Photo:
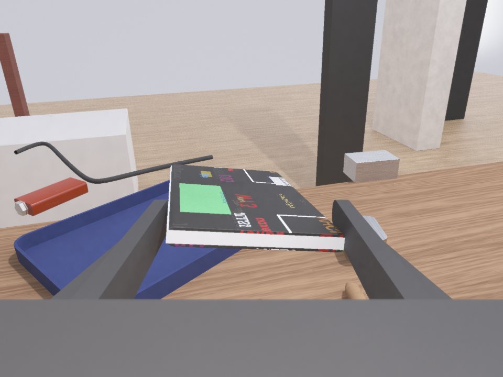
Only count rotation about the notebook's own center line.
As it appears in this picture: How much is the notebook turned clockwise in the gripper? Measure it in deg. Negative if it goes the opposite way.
6.7
